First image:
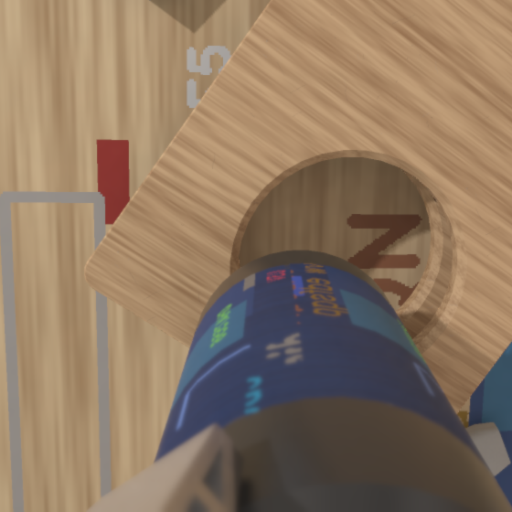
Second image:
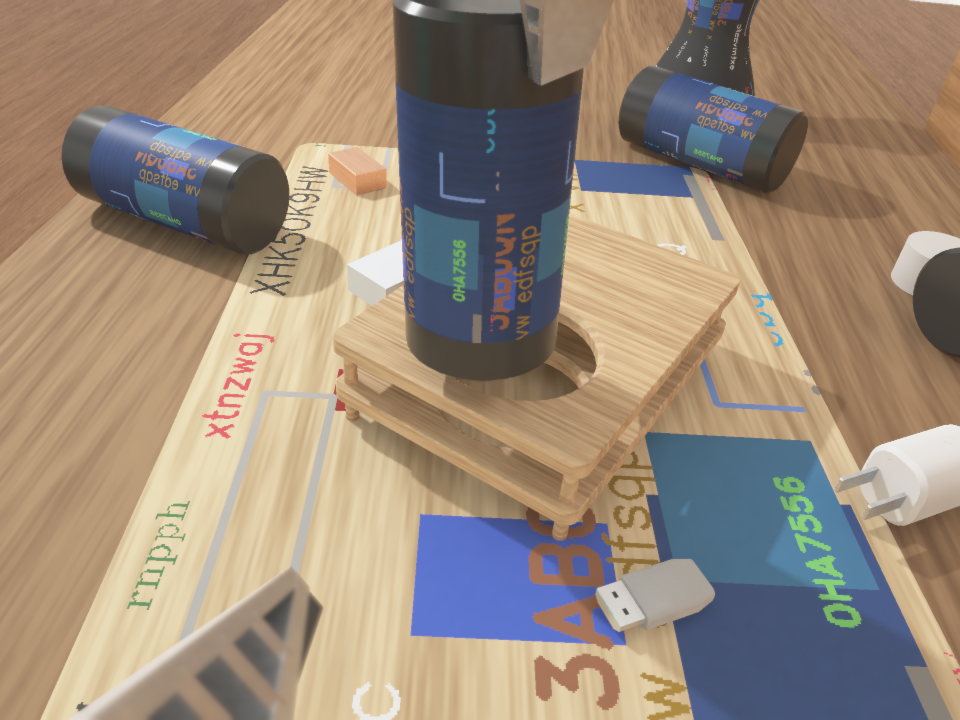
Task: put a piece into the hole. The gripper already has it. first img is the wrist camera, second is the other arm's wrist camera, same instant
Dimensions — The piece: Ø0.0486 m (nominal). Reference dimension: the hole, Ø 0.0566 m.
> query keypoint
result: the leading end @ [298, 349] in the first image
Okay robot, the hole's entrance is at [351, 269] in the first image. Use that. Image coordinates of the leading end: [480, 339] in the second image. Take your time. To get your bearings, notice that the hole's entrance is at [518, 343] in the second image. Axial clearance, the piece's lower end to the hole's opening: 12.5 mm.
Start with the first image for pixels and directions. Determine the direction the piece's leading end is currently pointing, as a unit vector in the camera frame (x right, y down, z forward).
[-0.09, -0.12, 0.99]

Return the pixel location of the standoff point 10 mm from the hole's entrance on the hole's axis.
[357, 281]

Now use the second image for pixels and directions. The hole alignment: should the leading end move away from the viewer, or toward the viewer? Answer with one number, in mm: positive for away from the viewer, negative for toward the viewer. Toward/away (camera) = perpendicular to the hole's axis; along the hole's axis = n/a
17

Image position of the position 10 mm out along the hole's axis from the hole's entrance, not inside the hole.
[521, 320]

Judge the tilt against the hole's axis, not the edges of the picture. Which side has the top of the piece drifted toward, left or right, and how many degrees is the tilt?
Left, 3°

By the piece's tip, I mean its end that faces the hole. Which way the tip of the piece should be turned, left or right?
It should be turned to the left.

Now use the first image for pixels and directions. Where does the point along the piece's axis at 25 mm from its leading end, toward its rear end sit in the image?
[303, 392]

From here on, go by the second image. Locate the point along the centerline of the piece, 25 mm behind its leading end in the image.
[483, 272]

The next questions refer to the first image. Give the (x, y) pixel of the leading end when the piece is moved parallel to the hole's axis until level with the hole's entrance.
[293, 329]

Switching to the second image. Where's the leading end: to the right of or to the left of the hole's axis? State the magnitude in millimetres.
left, 13 mm

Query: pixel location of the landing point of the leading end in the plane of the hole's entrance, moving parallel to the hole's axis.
[478, 369]

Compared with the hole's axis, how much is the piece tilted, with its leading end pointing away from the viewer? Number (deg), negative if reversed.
-2

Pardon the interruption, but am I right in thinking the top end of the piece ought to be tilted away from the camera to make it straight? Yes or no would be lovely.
No
